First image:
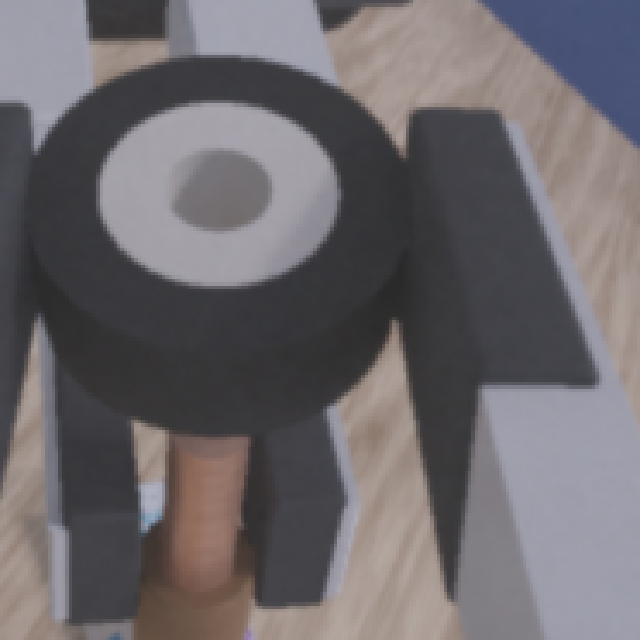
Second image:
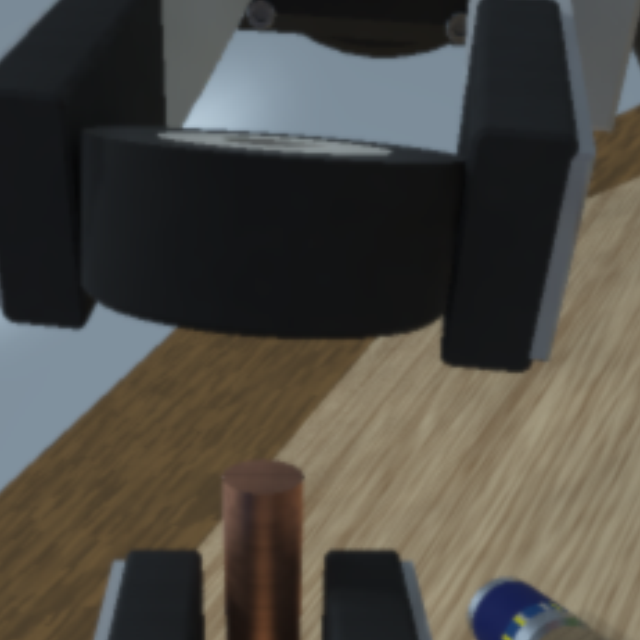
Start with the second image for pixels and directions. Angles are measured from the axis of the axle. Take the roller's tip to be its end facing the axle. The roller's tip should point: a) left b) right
b

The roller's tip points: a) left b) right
a

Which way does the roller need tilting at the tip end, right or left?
Right

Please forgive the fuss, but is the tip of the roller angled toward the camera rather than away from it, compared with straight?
Yes

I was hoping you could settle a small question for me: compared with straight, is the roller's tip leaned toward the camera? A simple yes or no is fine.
Yes

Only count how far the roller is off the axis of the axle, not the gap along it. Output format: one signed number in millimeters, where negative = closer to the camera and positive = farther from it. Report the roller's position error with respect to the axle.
-2

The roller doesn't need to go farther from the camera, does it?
Yes, it does.
